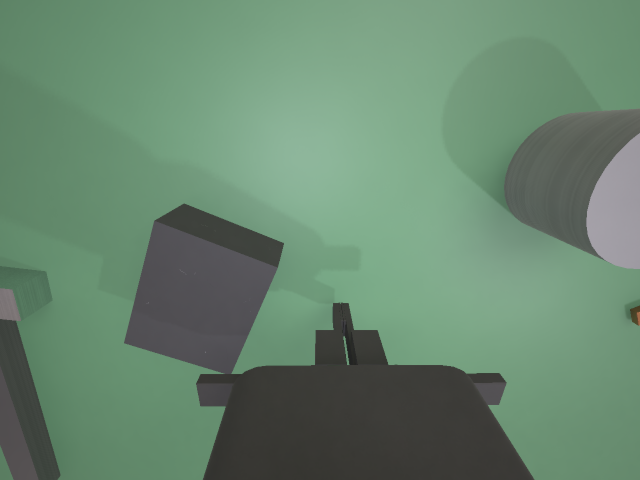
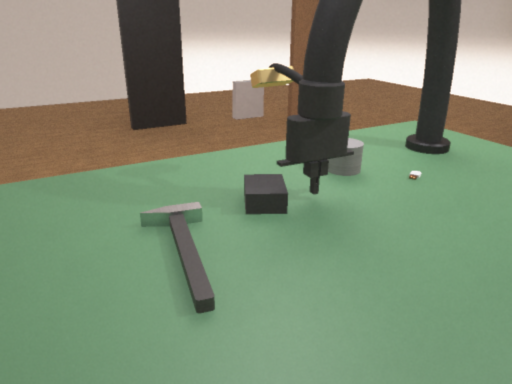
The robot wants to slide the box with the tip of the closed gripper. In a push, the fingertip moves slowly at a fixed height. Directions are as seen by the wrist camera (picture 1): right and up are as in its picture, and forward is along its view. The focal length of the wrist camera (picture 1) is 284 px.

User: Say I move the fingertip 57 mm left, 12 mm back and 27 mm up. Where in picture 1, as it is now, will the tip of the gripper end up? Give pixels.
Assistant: (244, 268)

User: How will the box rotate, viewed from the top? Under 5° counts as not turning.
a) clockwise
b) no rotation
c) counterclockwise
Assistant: c

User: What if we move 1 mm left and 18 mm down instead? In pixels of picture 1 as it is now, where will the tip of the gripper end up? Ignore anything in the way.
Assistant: (338, 338)
